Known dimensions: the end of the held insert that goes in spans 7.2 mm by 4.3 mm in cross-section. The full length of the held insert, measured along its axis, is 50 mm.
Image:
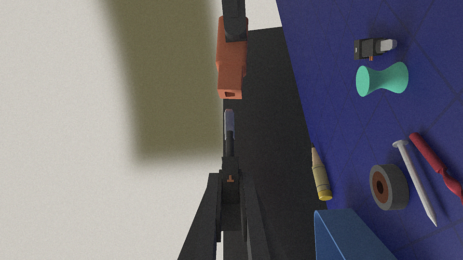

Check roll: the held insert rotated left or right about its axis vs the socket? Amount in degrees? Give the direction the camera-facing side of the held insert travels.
Hard to tell from this view: somewhere between 20 degrees left and 10 degrees right. A closer look or another angle would help.

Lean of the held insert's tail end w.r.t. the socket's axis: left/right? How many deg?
4 degrees right

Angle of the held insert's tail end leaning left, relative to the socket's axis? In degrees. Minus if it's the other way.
-4
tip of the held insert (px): (229, 110)
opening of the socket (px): (230, 94)
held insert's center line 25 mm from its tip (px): (230, 166)
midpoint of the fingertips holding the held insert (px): (230, 178)
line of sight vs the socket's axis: 72 degrees
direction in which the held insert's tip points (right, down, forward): [-0.02, -0.98, 0.17]
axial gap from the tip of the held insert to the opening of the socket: 7.4 mm
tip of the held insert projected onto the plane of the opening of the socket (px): (230, 94)
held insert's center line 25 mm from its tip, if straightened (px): (225, 165)
